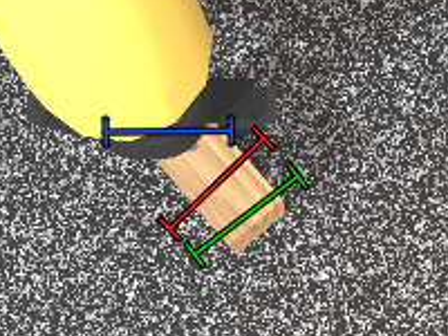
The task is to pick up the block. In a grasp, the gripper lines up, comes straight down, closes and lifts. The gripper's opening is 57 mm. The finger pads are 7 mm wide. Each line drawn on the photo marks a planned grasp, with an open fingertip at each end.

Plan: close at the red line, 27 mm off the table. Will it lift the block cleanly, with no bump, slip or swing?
Yes
